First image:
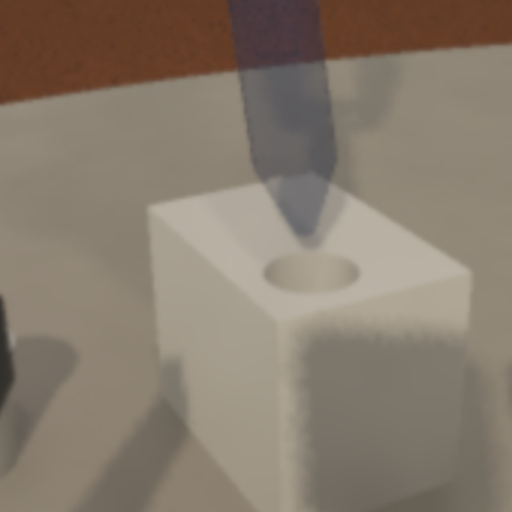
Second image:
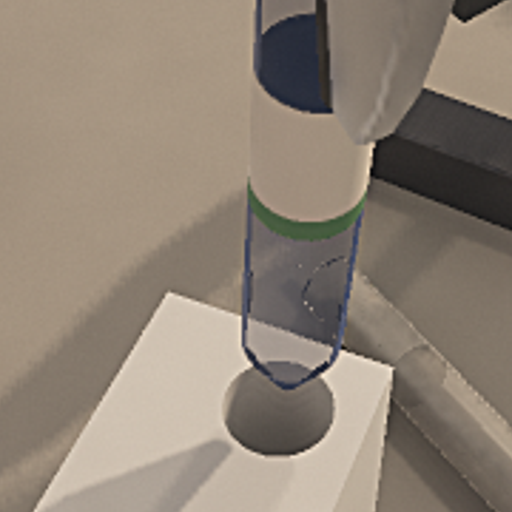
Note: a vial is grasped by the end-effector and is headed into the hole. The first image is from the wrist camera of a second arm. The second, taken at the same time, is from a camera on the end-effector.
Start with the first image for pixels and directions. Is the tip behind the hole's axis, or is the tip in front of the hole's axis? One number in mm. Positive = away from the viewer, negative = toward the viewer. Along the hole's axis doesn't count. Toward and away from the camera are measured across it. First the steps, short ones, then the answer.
The first image: tip at (305,233), hole at (311,272)
The second image: tip at (287,379), hole at (278,407)
Let g be the gap along the axis, d the offset away from the first image's camera, and s the offset to the right in the first image
s ≈ -1.3 mm
In the first image it looks 7.9 mm out along the axis: 0.9 g + 0.43 d = 7.9
In the second image it looks 4.7 mm out along the axis: 0.57 g - 0.54 d + 0.63 s = 4.7
Solving: g = 9.1 mm, d = -0.6 mm
=> -0.6
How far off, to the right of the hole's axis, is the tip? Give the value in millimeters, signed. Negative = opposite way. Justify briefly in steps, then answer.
Tip at (305,233), hole at (311,272)
Gap along the axis ≈ 9.1 mm
Pushed straight in, it lands at (305,273)
Its miss has a component of 6.1 px to the left
Scale that way ≈ 4.85 px/mm
Offset = 6.1 / 4.85 = 1.3 mm
=> -1.3
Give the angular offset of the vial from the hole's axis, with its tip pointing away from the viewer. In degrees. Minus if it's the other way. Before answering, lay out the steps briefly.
If it were straight, the vial would be seen about 67° from end-on
It's seen about 71° from end-on
Its back end leans 71 - 67 = 4° away from the viewer, so its tip points toward the viewer
=> -4
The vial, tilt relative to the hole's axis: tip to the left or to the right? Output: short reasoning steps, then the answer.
Tip at (305,233)
30 mm back along its center line: (285,89)
If it were straight, that would be at (304,90)
The difference has a component of 19.0 px to the left
At about 5.21 px/mm, that's 19.0 / 5.21 = 3.6 mm
Its back end leans asin(3.6 / 30) = 7° that way, so its tip points to the right
=> right
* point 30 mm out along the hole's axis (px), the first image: (310,133)
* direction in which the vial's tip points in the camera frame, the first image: [0.13, 0.88, 0.45]
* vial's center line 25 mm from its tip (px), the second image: (295,304)
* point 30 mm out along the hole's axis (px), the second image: (282,300)
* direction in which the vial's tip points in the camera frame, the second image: [-0.09, 0.65, 0.75]
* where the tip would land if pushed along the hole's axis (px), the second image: (286,409)
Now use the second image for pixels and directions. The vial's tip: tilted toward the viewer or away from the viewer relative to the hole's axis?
away
